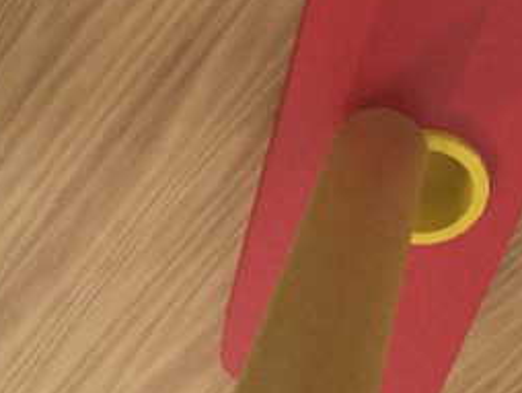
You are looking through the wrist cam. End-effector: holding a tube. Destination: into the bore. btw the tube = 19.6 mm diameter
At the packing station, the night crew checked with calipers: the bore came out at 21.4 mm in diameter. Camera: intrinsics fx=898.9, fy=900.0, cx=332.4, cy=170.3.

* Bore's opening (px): [423, 193]
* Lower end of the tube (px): [380, 150]
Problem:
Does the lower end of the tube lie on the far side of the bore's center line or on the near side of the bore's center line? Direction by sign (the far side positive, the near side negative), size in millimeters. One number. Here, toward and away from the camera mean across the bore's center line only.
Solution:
-12.6
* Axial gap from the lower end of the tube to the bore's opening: 1.9 mm
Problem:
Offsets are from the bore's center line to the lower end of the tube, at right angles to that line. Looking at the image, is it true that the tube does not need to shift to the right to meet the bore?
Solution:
No
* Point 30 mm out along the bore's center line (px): [434, 285]
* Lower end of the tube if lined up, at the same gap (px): [423, 198]
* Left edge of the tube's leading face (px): [333, 150]
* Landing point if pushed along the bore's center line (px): [380, 145]
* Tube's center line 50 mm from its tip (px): [331, 312]
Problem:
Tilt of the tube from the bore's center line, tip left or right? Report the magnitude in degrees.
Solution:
Right, 10.3 degrees
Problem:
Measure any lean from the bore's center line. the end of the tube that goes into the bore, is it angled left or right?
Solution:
right
